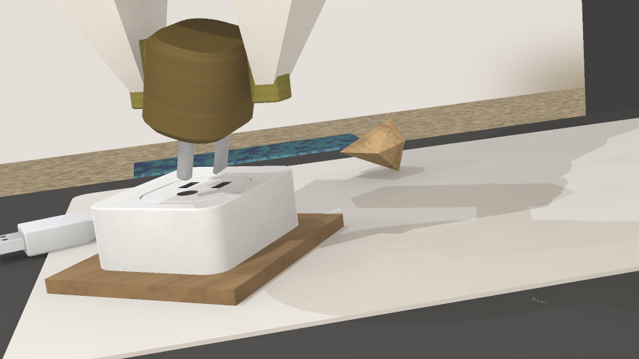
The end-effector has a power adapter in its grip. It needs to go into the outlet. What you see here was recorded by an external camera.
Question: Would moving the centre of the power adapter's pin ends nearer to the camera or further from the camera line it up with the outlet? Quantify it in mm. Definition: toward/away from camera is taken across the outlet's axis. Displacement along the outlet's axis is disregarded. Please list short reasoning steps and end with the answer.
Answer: Lower end at (194, 170), outlet at (197, 188)
Gap along the axis ≈ 7.8 mm
Pushed straight in, it lands at (197, 194)
Its miss has a component of 6.0 px nearer to the camera
Scale that way ≈ 0.63 px/mm
Offset = 6.0 / 0.63 = 9.5 mm
Final answer: 9.5 mm further
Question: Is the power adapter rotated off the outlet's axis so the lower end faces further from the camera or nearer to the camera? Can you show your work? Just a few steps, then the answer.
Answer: If it were straight, the power adapter would be seen about 80° from end-on
It's seen about 62° from end-on
Its top leans 80 - 62 = 18° nearer to the camera, so its lower end points further from the camera
Final answer: Further
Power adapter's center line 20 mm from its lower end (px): (199, 112)
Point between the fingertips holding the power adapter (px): (209, 103)
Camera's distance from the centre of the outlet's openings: 28.3 cm
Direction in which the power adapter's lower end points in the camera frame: [-0.14, 0.88, 0.46]
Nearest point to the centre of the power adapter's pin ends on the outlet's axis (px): (193, 165)
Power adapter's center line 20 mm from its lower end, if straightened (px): (185, 108)
